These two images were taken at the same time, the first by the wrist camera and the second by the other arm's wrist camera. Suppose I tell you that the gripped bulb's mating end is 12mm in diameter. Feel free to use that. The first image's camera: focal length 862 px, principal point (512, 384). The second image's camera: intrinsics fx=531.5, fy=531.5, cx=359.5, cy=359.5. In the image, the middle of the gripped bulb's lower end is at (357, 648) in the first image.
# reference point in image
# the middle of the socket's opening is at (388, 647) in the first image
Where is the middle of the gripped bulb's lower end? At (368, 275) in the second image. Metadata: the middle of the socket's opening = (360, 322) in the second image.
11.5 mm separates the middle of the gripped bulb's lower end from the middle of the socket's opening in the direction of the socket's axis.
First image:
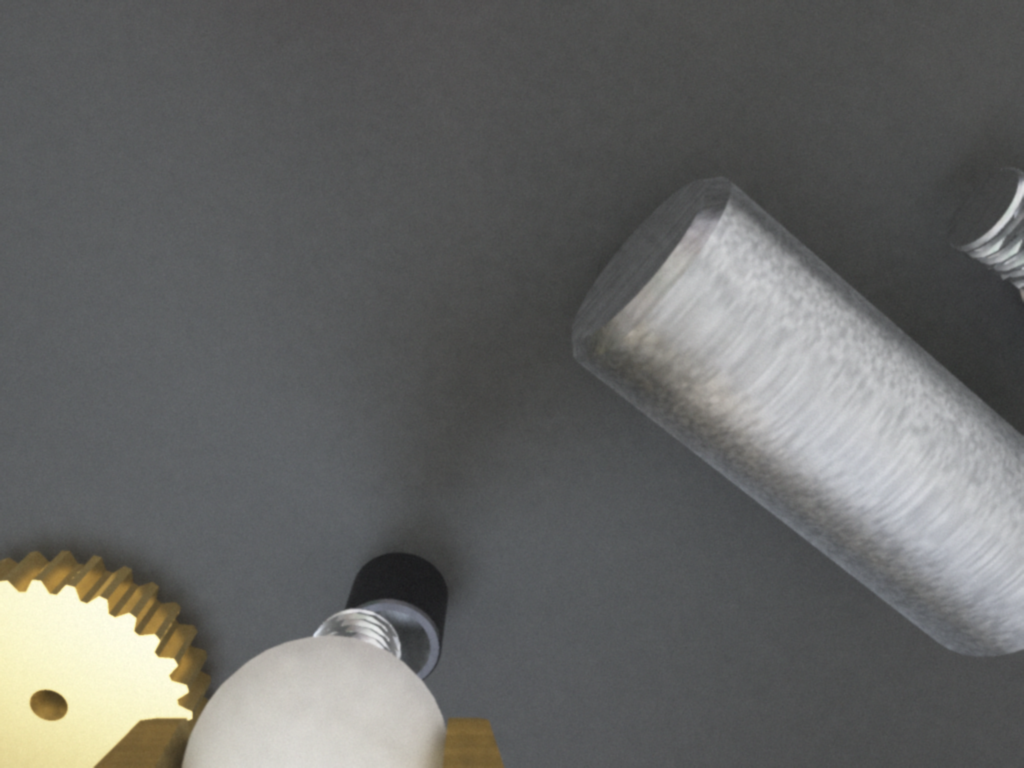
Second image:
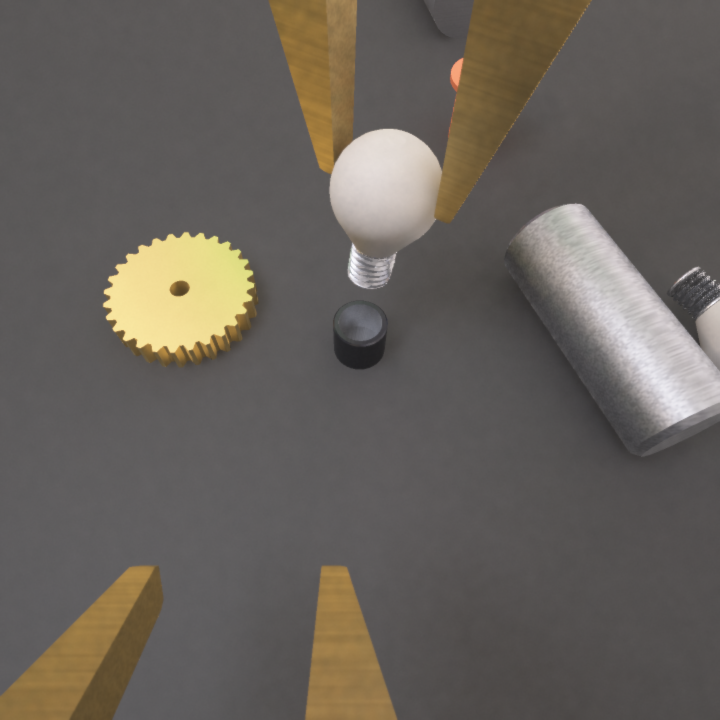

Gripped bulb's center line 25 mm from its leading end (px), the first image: (324, 758)
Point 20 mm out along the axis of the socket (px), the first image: (366, 743)
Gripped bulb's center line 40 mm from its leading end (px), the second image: (397, 141)
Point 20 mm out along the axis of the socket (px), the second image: (362, 278)
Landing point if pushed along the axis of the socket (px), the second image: (367, 299)
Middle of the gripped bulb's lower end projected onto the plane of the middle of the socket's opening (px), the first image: (370, 600)
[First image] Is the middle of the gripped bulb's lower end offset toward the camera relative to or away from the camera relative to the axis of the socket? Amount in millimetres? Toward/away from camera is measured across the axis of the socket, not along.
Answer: Toward, 7.0 mm
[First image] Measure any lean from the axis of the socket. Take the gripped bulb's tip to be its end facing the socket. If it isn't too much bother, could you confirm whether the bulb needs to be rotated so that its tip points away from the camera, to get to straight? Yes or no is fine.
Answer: No
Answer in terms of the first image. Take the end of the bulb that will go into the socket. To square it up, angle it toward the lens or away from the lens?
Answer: Toward the lens
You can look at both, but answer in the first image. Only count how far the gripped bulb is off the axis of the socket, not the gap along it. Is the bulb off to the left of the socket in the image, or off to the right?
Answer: It's off to the left.
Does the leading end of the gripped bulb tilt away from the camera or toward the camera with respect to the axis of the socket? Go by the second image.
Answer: Toward
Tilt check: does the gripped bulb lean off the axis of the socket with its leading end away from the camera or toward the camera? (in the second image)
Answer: Toward
